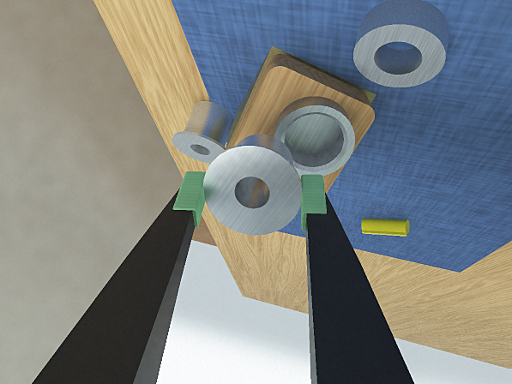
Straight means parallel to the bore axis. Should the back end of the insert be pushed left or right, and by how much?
Right, 5°
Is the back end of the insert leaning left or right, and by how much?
Left, 5°
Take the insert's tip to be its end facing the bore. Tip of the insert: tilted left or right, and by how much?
Right by 5°
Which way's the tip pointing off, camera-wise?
Away from the camera.
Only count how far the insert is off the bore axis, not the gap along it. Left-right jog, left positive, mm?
-29 mm
